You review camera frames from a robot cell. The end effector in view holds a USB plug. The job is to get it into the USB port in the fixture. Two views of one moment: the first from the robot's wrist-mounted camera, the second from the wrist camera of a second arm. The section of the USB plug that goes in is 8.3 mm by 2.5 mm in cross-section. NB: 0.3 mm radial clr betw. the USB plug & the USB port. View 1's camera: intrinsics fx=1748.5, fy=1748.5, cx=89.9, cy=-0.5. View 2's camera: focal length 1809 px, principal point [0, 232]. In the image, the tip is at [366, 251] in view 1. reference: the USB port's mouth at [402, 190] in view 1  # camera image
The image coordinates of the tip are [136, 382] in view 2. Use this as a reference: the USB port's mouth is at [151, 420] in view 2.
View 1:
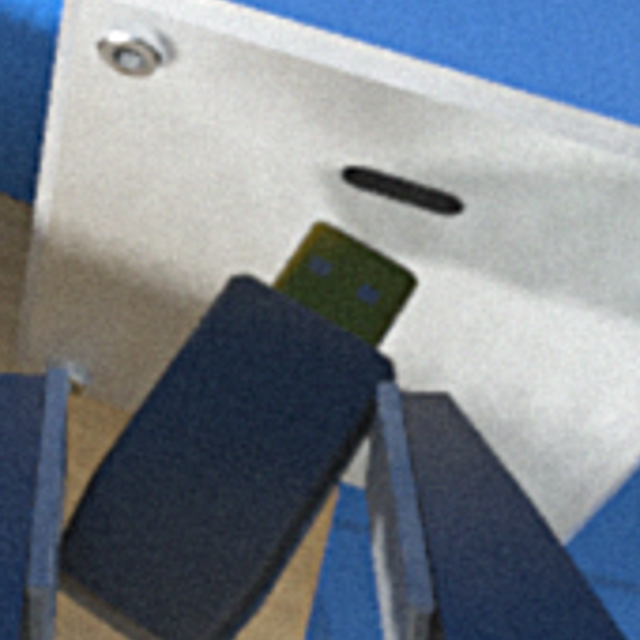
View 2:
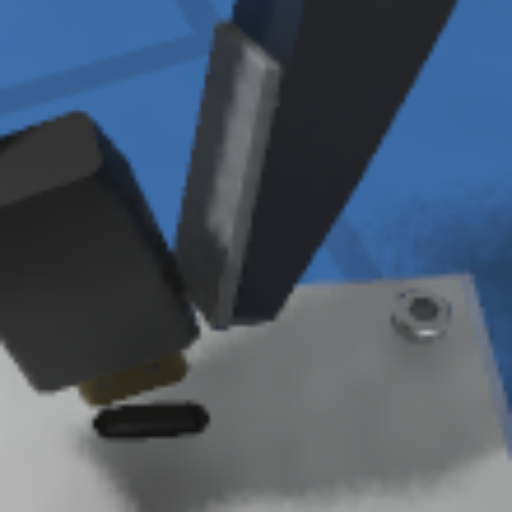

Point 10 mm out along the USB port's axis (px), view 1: [373, 314]
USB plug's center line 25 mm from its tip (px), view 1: [165, 556]
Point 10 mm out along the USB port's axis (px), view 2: [156, 346]
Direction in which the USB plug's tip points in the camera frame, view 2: [0.31, 0.51, 0.80]
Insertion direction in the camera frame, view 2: [0.03, 0.62, 0.78]
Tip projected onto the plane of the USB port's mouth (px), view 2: [133, 422]
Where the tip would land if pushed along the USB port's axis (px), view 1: [383, 184]

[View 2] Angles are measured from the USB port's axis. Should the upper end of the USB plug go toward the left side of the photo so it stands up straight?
No

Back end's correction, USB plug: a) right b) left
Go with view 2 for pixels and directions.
a

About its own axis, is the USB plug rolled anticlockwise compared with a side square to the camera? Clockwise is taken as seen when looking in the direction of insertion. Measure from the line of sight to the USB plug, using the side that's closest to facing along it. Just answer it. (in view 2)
No

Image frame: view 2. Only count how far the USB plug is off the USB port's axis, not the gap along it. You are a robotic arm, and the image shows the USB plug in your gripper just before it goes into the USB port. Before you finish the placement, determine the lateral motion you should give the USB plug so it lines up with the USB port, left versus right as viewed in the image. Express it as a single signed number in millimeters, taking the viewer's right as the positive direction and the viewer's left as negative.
+1.3 mm

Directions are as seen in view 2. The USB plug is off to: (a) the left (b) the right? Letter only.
a

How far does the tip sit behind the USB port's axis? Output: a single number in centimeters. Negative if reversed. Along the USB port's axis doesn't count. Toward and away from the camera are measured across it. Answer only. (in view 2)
-0.02

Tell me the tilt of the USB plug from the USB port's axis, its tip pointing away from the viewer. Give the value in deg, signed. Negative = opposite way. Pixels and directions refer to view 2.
8

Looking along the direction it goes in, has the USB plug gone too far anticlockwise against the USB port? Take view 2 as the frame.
Yes

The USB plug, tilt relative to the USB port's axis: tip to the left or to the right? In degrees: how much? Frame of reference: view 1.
Right, 17°

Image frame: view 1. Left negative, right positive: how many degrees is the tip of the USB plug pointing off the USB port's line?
17°
